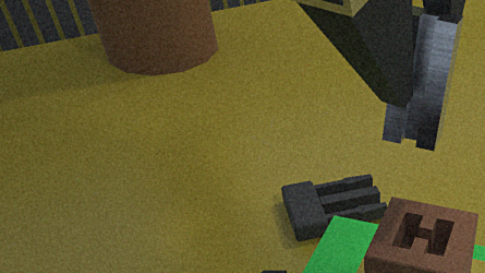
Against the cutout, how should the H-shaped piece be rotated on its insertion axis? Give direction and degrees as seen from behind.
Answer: Clockwise 3°

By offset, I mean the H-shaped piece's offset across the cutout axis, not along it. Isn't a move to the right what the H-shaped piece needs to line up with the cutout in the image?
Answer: Yes

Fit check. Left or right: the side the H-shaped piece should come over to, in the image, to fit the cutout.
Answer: Right

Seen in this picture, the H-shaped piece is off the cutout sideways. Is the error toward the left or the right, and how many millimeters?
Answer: Toward the left, 4.0 mm

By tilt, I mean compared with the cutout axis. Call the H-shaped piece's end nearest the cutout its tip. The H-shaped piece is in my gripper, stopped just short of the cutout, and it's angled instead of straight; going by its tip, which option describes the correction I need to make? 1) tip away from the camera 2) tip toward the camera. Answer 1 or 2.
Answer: 1

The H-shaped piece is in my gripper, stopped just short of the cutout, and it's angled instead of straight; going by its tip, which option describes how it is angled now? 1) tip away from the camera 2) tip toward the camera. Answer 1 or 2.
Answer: 2

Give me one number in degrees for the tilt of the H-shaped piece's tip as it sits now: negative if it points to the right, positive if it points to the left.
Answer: +7°

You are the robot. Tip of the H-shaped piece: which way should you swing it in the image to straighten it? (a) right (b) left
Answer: a

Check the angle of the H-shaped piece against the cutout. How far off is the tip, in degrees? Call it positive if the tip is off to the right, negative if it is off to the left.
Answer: -7°

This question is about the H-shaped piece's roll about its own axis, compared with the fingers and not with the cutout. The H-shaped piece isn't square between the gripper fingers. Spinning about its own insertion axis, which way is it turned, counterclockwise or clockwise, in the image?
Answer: counterclockwise

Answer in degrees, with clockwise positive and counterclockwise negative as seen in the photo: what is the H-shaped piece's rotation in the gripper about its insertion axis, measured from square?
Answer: -16°

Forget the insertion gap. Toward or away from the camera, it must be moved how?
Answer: Toward the camera
